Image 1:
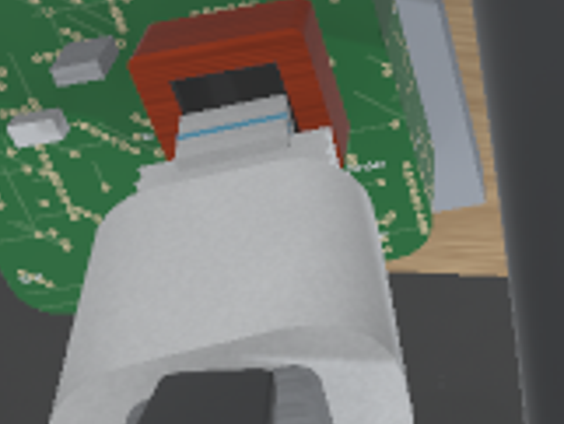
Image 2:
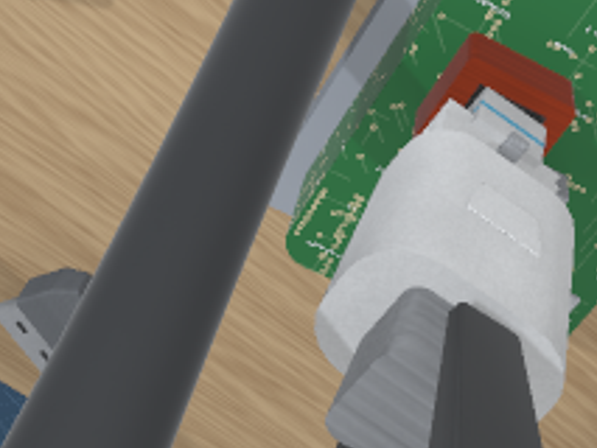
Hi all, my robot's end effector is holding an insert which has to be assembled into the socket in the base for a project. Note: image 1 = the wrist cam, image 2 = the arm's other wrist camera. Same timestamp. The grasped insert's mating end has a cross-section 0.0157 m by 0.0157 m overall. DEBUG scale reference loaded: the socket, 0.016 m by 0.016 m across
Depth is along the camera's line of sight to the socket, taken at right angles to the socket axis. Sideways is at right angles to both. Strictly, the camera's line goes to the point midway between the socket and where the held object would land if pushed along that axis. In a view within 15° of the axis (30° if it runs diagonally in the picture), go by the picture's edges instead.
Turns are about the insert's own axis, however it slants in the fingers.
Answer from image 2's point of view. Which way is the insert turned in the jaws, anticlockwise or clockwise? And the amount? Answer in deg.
5 degrees anticlockwise
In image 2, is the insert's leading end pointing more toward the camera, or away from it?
Away
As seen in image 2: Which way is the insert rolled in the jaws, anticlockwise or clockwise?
Anticlockwise
